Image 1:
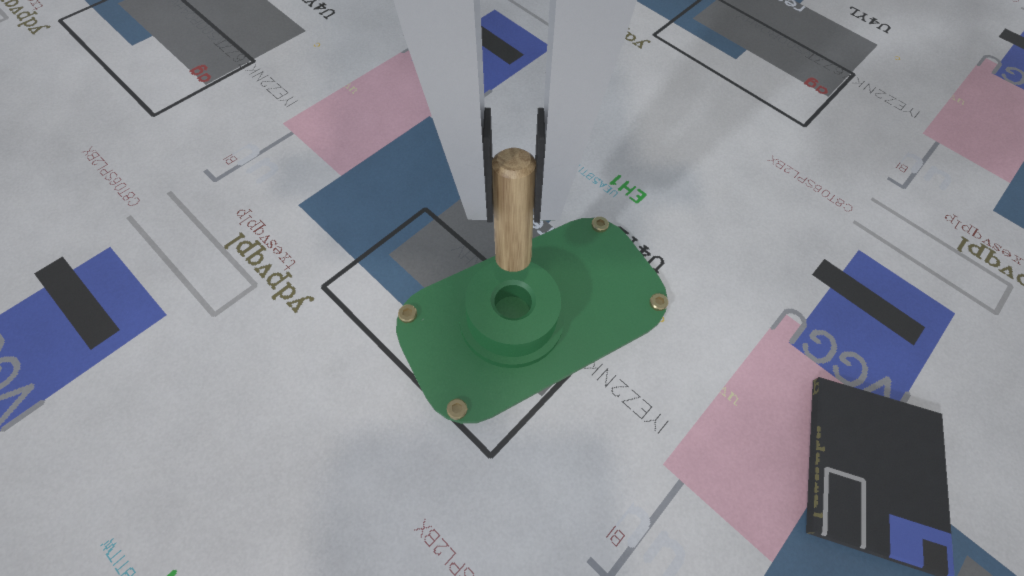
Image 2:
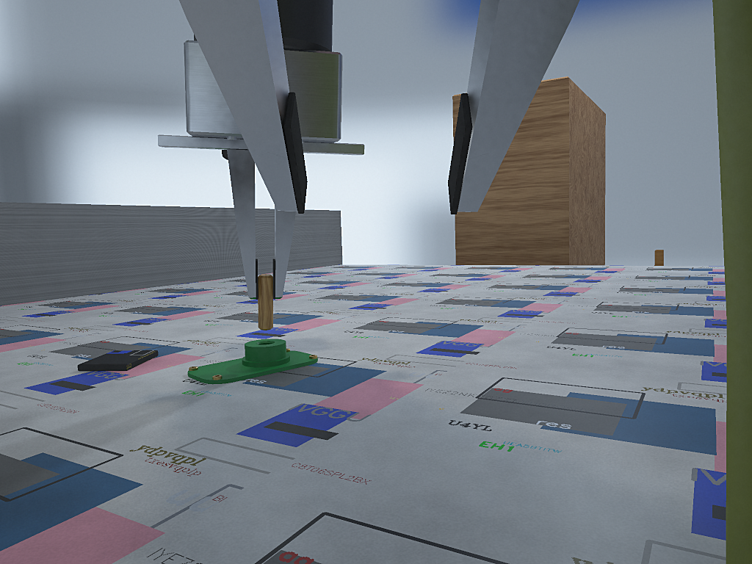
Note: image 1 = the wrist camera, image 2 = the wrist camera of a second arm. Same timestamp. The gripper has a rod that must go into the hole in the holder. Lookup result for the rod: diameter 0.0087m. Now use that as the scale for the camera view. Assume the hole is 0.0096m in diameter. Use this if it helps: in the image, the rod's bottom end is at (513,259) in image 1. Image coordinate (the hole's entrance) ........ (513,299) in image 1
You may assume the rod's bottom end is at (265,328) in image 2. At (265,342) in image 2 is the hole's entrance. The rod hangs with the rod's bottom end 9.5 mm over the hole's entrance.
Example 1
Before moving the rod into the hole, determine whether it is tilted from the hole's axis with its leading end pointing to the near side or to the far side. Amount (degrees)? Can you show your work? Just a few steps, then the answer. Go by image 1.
If it were straight, the rod would be seen about 31° from end-on
It's seen about 38° from end-on
Its top leans 38 - 31 = 7° to the far side, so its leading end points to the near side
So: 7° to the near side

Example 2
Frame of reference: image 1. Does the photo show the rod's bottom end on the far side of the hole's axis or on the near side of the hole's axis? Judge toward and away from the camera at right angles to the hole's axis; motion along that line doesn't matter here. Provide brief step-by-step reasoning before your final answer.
Image 1: leading end at (513,259), hole at (513,299)
Image 2: leading end at (265,328), hole at (265,342)
Let g be the gap along the axis, d the offset away from image 1's camera, and s the offset to the right in image 1
s ≈ -1.0 mm
In image 1 it looks 9.6 mm out along the axis: 0.45 g + 0.89 d + 0.01 s = 9.6
In image 2 it looks 8.2 mm out along the axis: 0.98 g - 0.19 d + 0.01 s = 8.2
Solving: g = 9.5 mm, d = 6.0 mm
So: Far side

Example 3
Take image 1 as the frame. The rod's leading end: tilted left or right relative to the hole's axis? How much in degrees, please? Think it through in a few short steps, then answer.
Leading end at (513,259)
30 mm back along its center line: (513,167)
If it were straight, that would be at (520,180)
The difference has a component of 8.0 px left
At about 5.11 px/mm, that's 8.0 / 5.11 = 1.6 mm
Its top leans asin(1.6 / 30) = 3° that way, so its leading end points right
So: 3° right
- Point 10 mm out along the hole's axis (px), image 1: (515,280)
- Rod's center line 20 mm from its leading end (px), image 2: (265,295)
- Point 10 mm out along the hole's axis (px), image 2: (264,326)
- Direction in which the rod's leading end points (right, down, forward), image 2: [-0.03, 0.98, 0.19]
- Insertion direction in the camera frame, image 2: [0.03, 1.00, 0.09]
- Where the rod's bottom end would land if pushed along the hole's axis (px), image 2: (266,344)
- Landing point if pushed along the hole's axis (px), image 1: (511,278)
